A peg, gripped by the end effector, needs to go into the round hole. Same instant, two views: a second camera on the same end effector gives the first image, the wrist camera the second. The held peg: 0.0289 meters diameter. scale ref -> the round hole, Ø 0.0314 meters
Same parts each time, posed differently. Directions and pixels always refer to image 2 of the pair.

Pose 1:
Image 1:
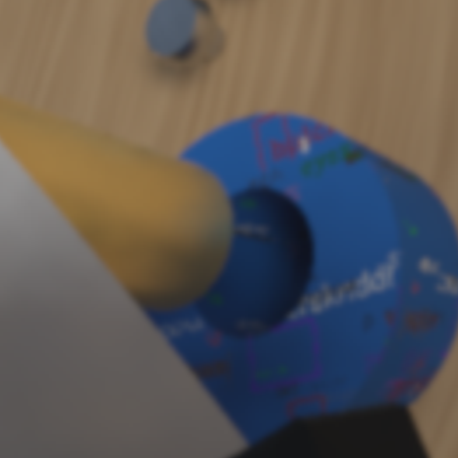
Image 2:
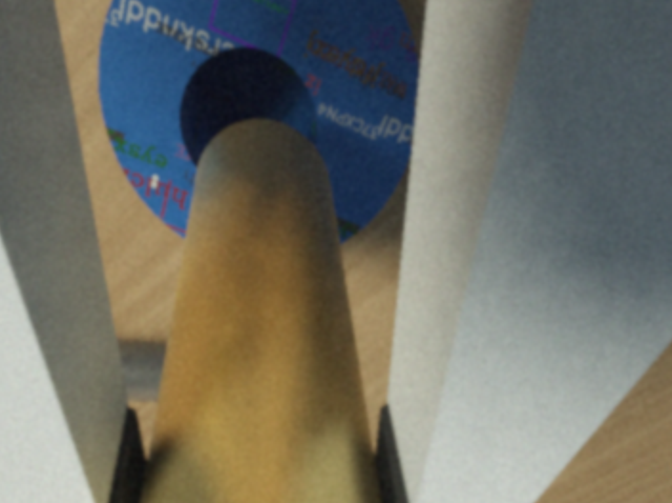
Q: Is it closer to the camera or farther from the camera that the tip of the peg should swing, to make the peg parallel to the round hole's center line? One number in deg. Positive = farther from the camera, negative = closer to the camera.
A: 0
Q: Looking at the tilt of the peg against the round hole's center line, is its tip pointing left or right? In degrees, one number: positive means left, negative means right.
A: 0
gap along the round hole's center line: 20.6 mm

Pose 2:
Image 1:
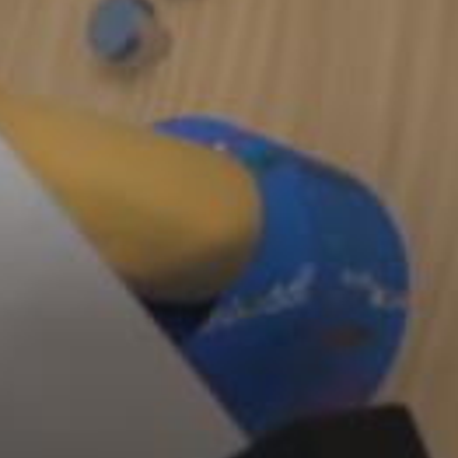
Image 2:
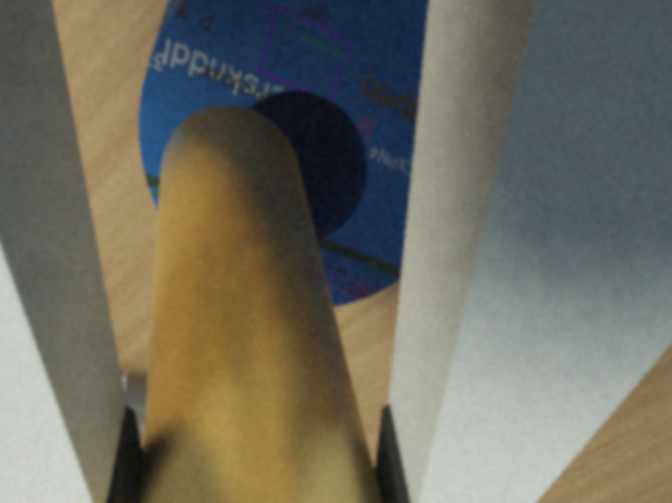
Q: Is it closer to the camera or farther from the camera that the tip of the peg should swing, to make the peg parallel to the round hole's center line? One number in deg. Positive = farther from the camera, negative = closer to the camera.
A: +1
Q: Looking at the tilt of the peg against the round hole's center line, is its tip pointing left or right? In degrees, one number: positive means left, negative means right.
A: +3
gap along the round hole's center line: 3.1 mm

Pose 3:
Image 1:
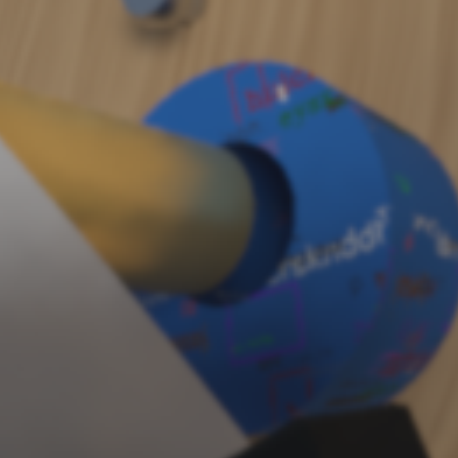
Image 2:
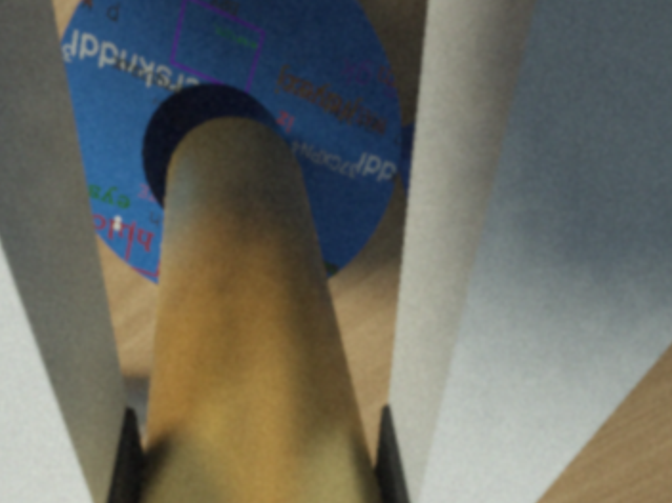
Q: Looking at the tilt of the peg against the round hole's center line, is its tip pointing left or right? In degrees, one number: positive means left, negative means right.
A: +2
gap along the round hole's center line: 2.6 mm

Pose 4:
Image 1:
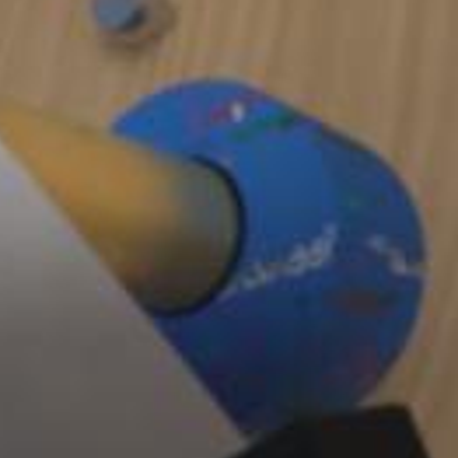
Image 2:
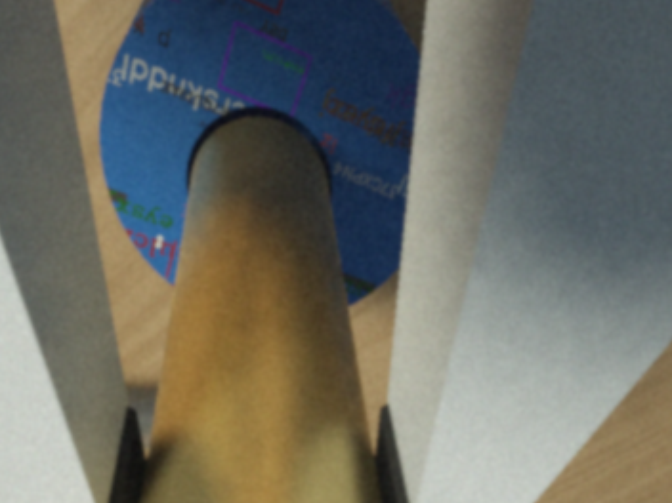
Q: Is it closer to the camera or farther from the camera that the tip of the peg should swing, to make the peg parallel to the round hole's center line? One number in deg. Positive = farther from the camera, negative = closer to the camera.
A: 0
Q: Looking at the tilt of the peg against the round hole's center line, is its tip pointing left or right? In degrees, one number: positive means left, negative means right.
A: 0
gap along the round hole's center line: 0.1 mm
